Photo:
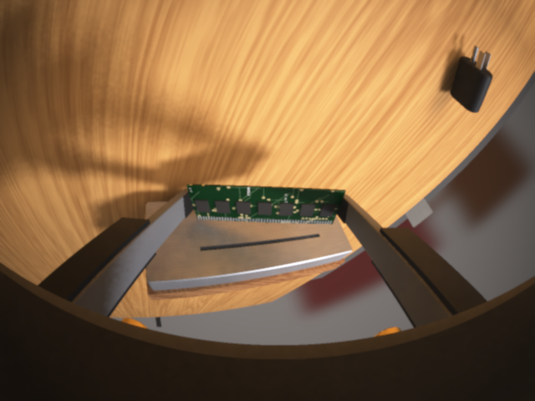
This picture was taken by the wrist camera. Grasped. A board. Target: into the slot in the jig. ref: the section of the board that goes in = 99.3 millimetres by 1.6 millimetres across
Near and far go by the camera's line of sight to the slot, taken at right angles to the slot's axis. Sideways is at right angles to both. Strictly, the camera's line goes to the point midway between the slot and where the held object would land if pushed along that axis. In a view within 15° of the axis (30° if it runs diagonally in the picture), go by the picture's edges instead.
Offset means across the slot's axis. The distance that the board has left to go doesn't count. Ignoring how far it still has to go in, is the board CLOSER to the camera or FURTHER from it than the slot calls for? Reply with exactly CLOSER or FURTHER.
FURTHER

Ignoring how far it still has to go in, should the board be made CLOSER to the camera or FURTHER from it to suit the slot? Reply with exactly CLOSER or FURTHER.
CLOSER

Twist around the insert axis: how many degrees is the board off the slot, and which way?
19°, clockwise

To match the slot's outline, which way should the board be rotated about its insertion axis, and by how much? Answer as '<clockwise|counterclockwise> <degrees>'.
counterclockwise 19

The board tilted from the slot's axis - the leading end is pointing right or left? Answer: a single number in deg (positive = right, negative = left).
16

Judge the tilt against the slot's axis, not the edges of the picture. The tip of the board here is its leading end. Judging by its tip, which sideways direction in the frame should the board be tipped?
Left

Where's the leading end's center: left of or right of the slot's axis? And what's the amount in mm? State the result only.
left, 9.3 mm

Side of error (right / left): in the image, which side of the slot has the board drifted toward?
Left
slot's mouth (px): (266, 242)
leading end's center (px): (265, 221)
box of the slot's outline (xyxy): [201, 233, 319, 250]
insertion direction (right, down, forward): [-0.32, 0.61, 0.73]
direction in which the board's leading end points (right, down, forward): [-0.03, 0.68, 0.74]
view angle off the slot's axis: 34 deg
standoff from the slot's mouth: 15.9 mm
